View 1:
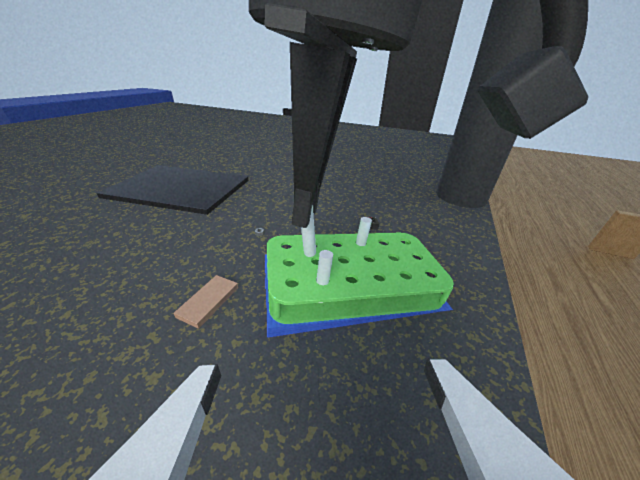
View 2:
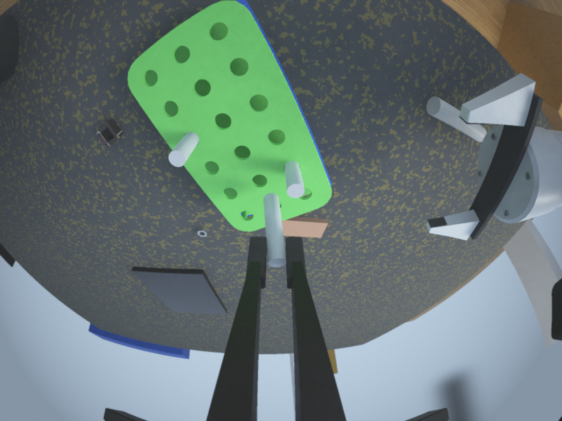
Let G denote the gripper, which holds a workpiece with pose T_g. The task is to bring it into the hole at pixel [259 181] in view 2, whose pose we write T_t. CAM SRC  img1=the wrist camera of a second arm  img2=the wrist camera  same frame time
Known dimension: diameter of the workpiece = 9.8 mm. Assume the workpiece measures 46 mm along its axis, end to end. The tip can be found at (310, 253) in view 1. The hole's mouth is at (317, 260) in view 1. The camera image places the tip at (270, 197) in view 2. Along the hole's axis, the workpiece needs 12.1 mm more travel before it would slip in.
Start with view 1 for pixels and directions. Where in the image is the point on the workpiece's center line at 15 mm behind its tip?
(308, 238)
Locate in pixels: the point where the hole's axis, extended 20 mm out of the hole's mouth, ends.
(319, 241)
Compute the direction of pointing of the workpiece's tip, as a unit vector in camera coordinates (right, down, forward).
[0.05, 0.80, 0.59]
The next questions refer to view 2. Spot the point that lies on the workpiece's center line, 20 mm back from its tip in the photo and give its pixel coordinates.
(273, 222)
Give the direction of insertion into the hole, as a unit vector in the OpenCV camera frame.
[-0.02, -0.65, 0.76]
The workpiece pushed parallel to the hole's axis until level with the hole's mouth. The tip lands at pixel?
(270, 187)
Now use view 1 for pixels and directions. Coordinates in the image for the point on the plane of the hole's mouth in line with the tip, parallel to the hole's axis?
(309, 264)
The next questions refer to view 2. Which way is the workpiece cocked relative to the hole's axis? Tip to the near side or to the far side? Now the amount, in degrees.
8° to the near side
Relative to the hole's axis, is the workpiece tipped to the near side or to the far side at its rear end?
Far side
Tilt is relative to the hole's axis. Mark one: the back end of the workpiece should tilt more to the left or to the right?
left
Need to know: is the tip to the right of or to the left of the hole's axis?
Right
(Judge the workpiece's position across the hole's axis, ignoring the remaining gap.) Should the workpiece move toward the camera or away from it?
toward
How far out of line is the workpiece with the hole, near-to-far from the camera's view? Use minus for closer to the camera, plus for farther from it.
+5 mm
